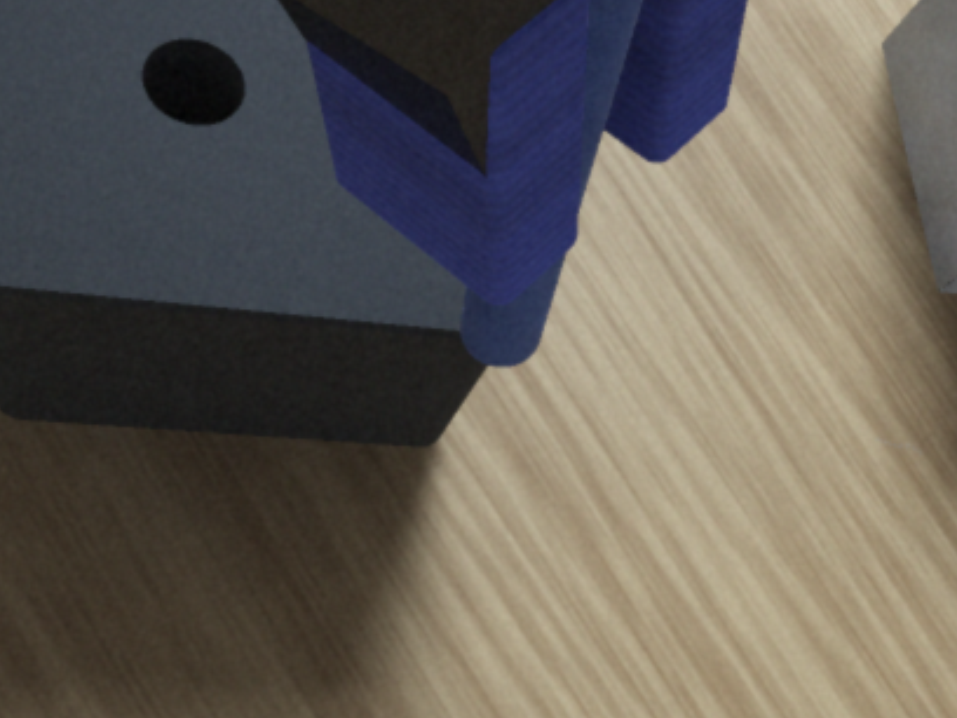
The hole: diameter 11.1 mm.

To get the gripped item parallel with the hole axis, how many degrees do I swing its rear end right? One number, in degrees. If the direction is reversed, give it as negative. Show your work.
Leading end at (500, 329)
10 mm back along its center line: (510, 285)
If it were straight, that would be at (529, 286)
The difference has a component of 17.9 px left
At about 10.1 px/mm, that's 17.9 / 10.1 = 1.8 mm
Its rear end leans asin(1.8 / 10) = 10° that way, so its leading end points right
=> 10
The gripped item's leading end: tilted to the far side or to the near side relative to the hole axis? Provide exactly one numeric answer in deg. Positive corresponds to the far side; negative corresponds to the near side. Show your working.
Leading end at (500, 329)
10 mm back along its center line: (510, 285)
If it were straight, that would be at (529, 286)
The difference has a component of 4.7 px to the near side
At about 8.84 px/mm, that's 4.7 / 8.84 = 0.5 mm
Its rear end leans asin(0.5 / 10) = 3° that way, so its leading end points to the far side
=> 3
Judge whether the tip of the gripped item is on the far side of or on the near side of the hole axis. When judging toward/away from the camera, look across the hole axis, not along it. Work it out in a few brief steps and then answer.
Leading end at (500, 329), hole at (194, 81)
Gap along the axis ≈ 7.5 mm
Pushed straight in, it lands at (481, 358)
Its miss has a component of 160.7 px to the near side
Scale that way ≈ 7.82 px/mm
Offset = 160.7 / 7.82 = 20.5 mm
=> Near side
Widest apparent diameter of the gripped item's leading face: 82 px
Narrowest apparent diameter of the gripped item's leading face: 74 px
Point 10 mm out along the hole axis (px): (200, 22)
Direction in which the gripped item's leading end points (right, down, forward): [-0.12, 0.29, 0.95]
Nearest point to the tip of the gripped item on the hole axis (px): (198, 38)
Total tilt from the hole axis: 11°
